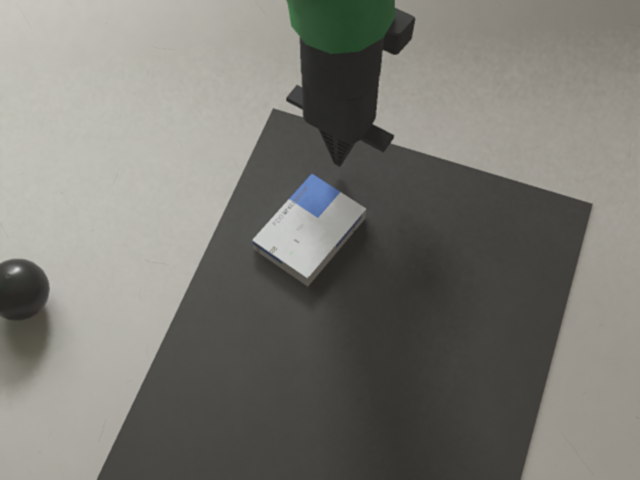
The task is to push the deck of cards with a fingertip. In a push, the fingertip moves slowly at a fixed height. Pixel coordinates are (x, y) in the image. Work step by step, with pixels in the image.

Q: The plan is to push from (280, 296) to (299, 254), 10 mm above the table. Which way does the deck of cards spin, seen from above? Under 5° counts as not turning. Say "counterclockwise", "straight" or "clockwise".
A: Center of mass: (309, 228)
Looking along the push, its line passes 1 mm right of the center of mass.
That leaves almost no lever to turn it.
Answer: straight
